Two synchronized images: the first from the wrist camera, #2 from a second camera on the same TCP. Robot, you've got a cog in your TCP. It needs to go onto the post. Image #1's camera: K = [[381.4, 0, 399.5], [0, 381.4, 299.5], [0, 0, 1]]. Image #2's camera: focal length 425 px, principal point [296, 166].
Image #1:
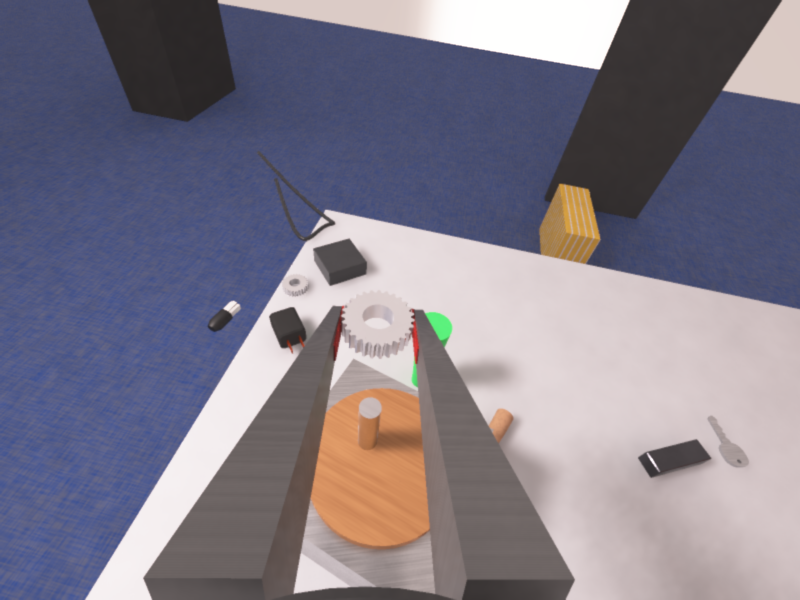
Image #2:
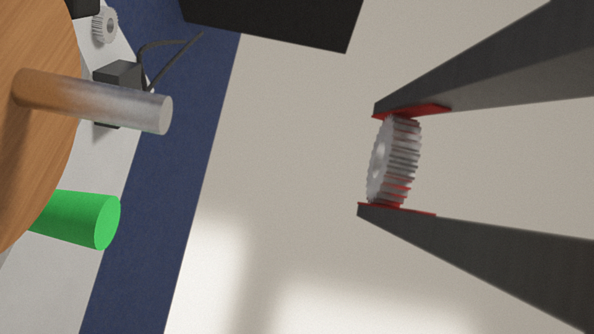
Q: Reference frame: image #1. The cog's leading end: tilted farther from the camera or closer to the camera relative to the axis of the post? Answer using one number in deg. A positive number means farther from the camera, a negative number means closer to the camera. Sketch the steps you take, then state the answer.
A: If it were straight, the cog would be seen about 38° from end-on
It's seen about 38° from end-on
Its back end leans 38 - 38 = 0°
=> 0
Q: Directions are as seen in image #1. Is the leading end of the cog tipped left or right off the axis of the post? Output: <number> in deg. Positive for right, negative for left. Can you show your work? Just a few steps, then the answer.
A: Leading end at [376, 329]
10 mm back along its center line: [378, 315]
If it were straight, that would be at [378, 315]
The difference has a component of 0.6 px right
At about 2.36 px/mm, that's 0.6 / 2.36 = 0.3 mm
Its back end leans asin(0.3 / 10) = 2° that way, so its leading end points left
=> -2
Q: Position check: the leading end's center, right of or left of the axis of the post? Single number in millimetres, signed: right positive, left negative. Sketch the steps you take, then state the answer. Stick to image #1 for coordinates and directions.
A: Leading end at [376, 329], post at [370, 407]
Gap along the axis ≈ 73.1 mm
Pushed straight on, it lands at [370, 406]
Its miss has a component of 0.0 px right
Scale that way ≈ 1.72 px/mm
Offset = 0.0 / 1.72 = 0.0 mm
=> 0.0
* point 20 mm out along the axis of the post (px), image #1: [371, 390]
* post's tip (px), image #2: [166, 115]
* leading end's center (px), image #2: [378, 158]
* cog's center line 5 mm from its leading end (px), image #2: [392, 161]
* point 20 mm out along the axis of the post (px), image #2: [224, 127]
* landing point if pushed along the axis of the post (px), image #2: [166, 116]
